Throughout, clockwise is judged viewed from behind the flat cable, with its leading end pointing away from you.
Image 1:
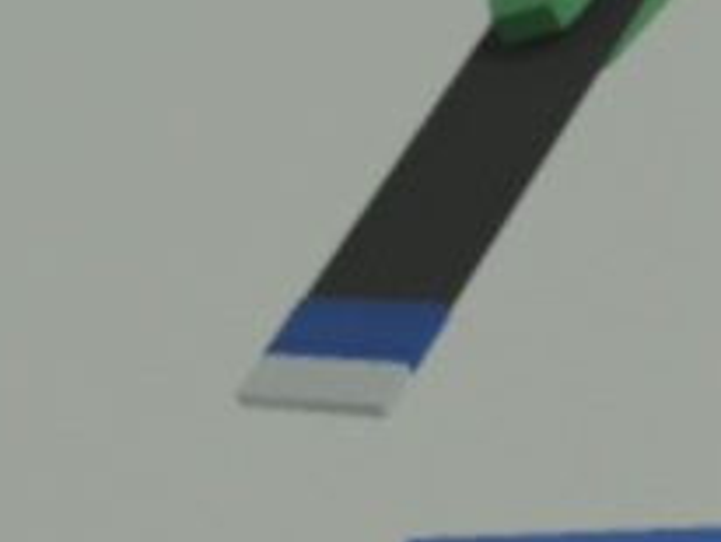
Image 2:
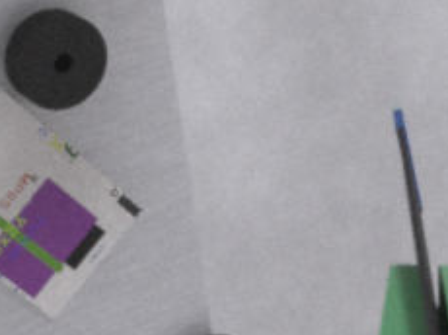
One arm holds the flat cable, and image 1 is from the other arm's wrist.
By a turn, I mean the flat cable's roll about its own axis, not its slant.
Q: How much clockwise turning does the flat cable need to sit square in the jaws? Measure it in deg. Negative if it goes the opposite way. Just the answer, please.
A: 12

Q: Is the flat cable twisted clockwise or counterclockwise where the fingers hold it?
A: Counterclockwise
